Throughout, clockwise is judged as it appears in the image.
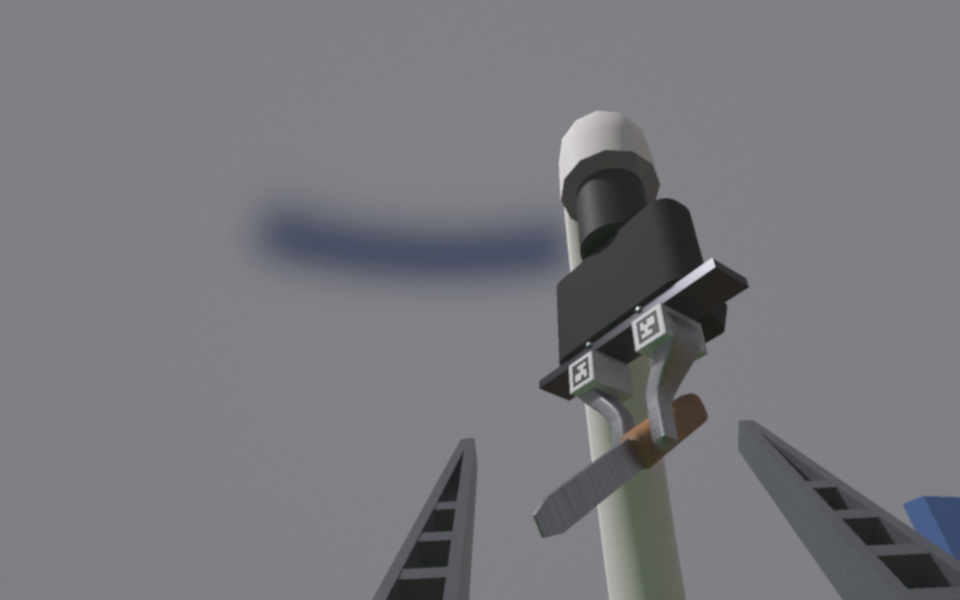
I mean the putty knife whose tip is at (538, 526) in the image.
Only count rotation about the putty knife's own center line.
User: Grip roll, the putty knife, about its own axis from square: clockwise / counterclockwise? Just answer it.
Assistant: Clockwise
